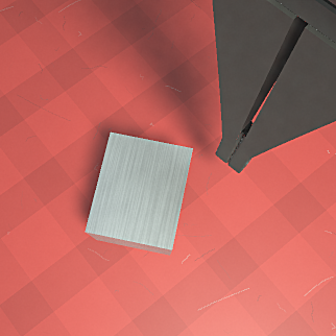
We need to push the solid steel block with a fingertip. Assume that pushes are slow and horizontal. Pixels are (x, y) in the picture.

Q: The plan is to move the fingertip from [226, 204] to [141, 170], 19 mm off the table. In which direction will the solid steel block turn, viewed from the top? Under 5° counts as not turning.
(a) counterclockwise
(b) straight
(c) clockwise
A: a
